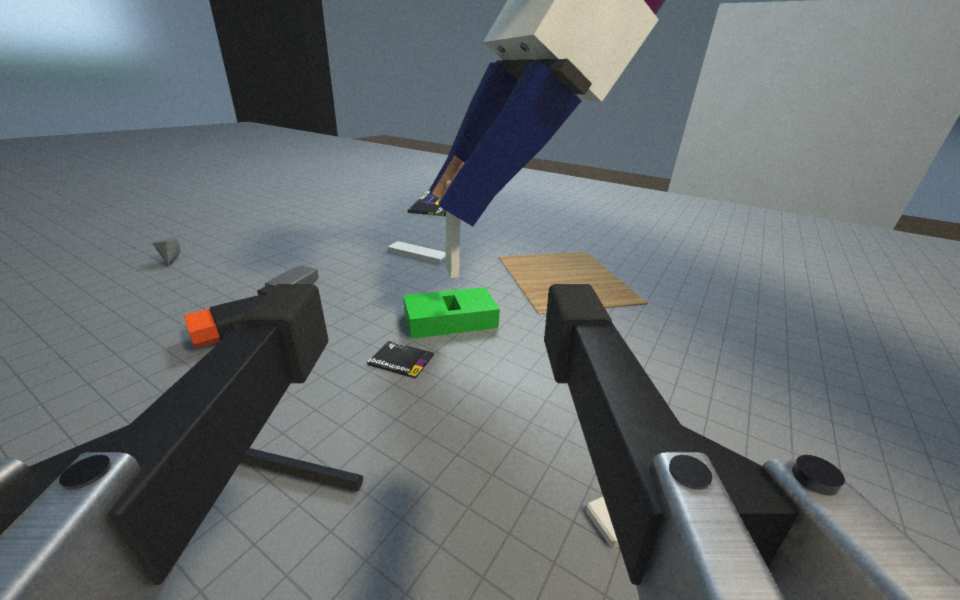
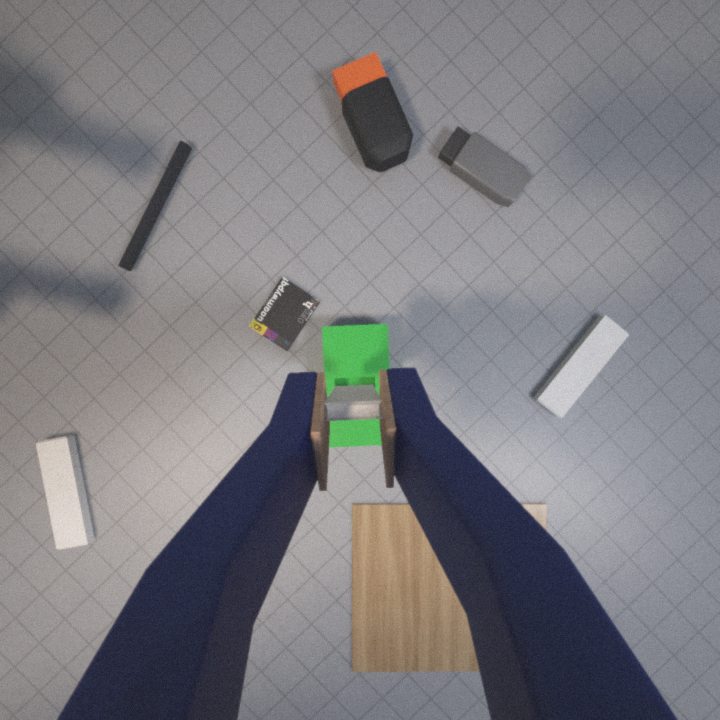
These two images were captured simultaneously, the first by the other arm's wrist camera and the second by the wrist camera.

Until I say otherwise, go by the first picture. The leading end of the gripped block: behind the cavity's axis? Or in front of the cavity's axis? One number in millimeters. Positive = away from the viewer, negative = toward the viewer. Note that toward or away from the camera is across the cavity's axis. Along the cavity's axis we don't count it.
0
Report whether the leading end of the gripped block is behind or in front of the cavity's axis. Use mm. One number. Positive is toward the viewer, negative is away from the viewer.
0
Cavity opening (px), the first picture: [451, 302]
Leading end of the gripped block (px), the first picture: [452, 273]
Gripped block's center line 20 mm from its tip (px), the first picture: [452, 244]
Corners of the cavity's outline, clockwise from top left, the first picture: [441, 296], [454, 295], [461, 309], [448, 310]
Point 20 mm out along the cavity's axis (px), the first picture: [451, 276]
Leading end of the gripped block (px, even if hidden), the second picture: [354, 391]
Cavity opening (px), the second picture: [355, 386]
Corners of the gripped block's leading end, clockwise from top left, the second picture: [337, 388], [370, 386], [371, 394], [337, 395]
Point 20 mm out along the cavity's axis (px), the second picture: [354, 390]
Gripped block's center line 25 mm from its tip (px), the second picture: [354, 397]
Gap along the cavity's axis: 22 mm
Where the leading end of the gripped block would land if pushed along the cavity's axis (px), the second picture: [354, 386]
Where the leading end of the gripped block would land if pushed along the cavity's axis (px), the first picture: [451, 302]
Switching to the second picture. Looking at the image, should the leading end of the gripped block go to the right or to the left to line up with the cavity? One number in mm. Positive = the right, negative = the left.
0
